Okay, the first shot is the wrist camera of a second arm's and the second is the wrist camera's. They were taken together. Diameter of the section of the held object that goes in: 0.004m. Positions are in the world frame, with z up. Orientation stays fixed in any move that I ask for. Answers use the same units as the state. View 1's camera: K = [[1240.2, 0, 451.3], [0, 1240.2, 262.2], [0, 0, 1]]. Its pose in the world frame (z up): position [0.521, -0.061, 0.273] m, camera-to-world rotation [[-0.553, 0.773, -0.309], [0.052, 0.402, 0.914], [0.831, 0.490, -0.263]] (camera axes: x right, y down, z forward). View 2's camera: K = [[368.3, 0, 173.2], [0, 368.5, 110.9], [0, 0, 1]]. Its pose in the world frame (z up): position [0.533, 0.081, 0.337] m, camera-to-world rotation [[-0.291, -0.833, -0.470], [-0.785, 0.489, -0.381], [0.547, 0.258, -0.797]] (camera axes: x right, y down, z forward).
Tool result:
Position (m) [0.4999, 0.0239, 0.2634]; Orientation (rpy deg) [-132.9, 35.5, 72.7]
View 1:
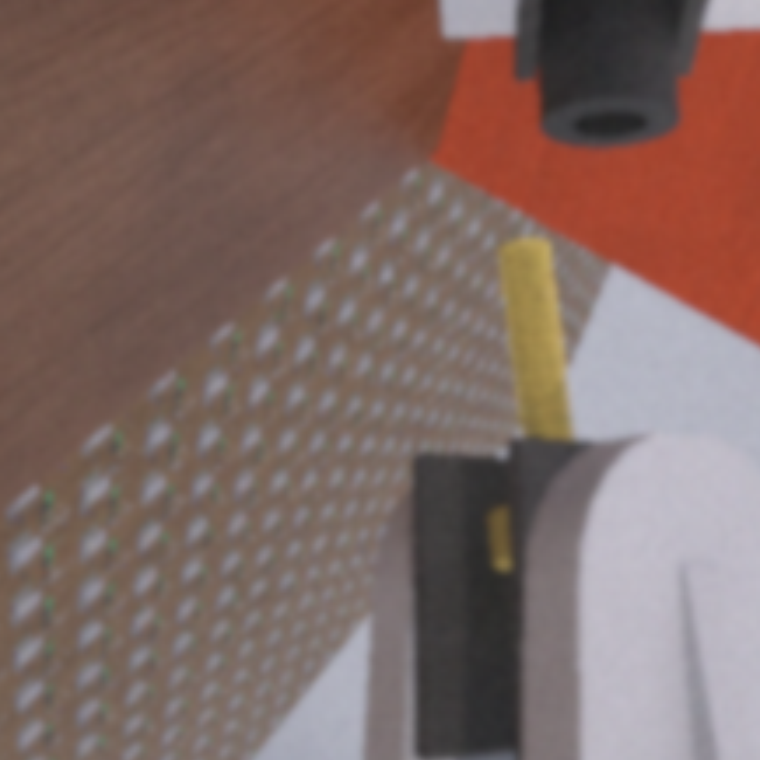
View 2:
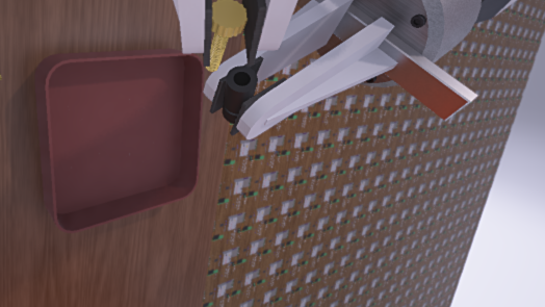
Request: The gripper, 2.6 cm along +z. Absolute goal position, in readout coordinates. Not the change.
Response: [0.4999, 0.0239, 0.2894]
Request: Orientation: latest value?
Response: [-132.9, 35.5, 72.7]
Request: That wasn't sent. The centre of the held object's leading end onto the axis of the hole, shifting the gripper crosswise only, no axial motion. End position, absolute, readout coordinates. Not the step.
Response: [0.4974, 0.0167, 0.2692]
